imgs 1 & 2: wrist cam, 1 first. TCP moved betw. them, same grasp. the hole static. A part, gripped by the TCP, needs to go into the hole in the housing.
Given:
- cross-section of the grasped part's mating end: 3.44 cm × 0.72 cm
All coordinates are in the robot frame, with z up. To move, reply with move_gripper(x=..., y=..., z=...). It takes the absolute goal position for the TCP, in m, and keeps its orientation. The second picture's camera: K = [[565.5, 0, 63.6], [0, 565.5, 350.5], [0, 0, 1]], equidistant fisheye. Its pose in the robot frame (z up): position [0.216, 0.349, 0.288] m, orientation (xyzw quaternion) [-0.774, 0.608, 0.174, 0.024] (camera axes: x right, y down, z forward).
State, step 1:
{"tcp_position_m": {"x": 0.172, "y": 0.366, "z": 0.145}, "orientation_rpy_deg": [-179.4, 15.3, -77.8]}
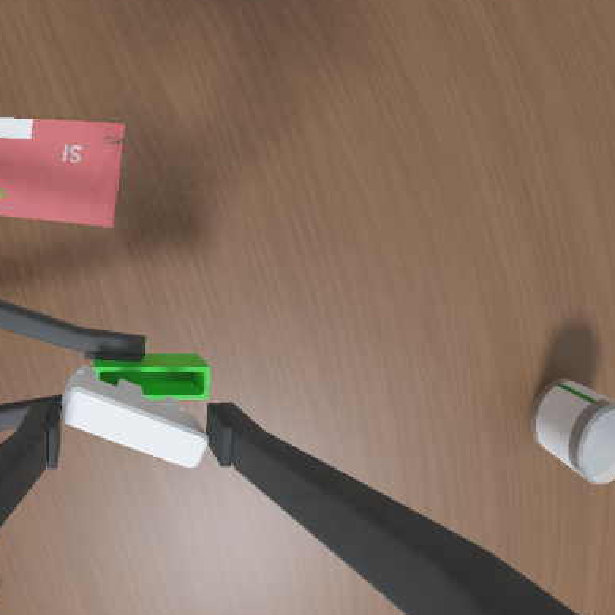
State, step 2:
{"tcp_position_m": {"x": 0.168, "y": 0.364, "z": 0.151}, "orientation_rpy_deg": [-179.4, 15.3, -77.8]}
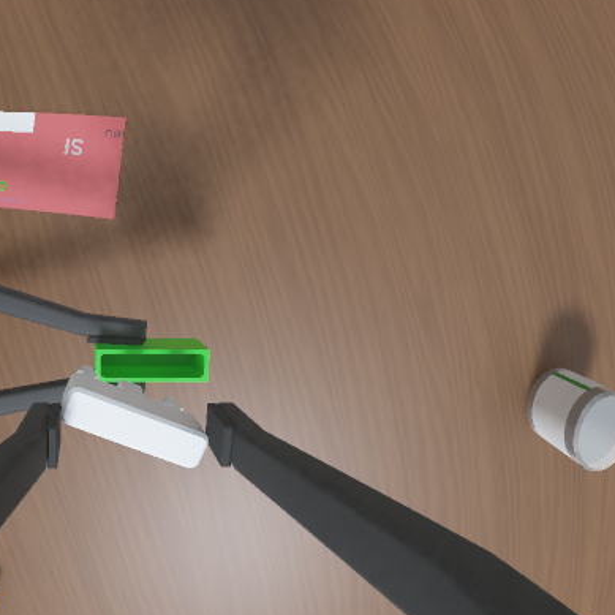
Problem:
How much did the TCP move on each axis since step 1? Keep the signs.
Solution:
{"x": -0.004, "y": -0.002, "z": 0.006}
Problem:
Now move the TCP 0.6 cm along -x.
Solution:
move_gripper(x=0.162, y=0.364, z=0.151)
